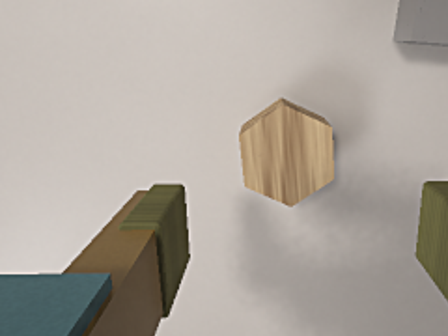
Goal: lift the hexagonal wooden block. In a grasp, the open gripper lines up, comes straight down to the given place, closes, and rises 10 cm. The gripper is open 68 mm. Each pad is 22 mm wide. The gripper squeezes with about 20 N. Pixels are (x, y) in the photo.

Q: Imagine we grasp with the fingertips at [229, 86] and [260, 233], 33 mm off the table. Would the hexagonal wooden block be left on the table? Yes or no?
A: Yes
